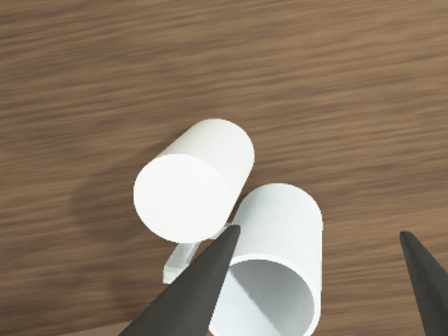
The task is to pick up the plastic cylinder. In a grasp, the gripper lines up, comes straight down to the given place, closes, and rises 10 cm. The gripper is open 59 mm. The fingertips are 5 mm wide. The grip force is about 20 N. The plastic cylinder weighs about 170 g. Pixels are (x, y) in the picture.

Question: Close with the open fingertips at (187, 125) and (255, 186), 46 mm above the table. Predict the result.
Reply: It slips out as the fingers close.
